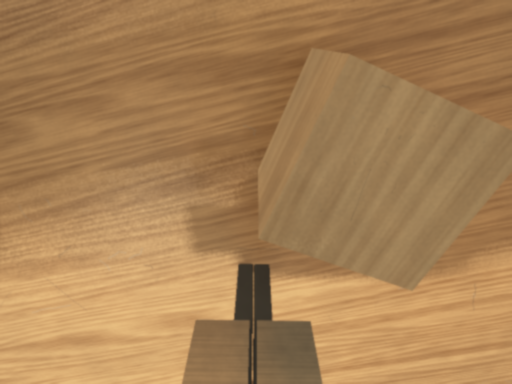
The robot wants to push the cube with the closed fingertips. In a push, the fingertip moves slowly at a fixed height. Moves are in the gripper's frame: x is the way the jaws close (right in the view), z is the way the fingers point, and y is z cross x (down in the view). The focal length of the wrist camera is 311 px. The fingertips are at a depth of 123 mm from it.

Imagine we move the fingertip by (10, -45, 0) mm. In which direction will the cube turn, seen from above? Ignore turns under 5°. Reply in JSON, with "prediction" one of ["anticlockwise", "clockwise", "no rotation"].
{"prediction": "clockwise"}
